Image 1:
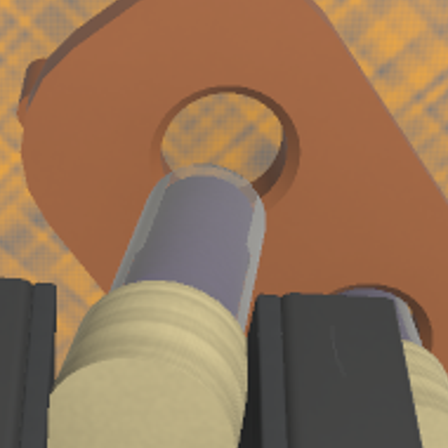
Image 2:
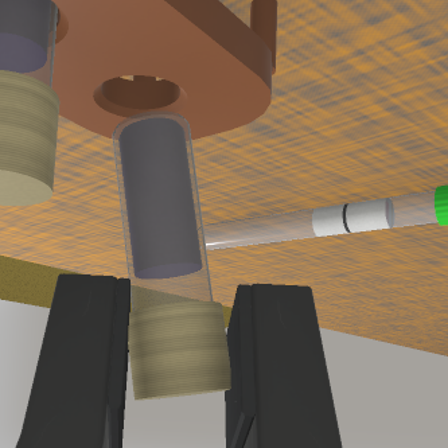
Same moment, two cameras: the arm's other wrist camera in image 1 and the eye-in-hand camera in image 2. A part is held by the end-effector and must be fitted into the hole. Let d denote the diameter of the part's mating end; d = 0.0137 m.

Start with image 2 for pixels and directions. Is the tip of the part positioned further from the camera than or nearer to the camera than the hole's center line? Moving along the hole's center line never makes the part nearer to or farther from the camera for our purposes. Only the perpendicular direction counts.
nearer
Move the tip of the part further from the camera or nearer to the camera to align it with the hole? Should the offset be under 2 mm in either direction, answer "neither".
further
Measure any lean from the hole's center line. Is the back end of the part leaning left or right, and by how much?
Right, 9.8°
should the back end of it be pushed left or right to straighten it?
left
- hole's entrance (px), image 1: (224, 157)
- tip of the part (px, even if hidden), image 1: (205, 217)
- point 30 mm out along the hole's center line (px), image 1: (243, 274)
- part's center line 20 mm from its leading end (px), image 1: (181, 296)
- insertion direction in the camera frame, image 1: [0.07, -0.51, 0.86]
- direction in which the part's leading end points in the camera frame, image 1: [0.24, -0.49, 0.84]
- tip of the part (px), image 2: (150, 126)
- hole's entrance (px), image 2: (140, 98)
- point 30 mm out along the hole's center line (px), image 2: (131, 257)
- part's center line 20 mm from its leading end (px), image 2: (163, 236)
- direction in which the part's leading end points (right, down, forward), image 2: [-0.11, -0.98, 0.15]
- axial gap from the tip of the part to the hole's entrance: 7.3 mm
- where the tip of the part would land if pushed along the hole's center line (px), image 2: (152, 87)
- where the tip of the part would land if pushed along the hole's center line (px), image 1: (202, 191)
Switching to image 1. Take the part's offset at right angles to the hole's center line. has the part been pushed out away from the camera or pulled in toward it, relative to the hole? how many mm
pushed out away from the camera, 3.8 mm
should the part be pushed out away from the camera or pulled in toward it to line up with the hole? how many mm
pulled in toward the camera, 3.8 mm
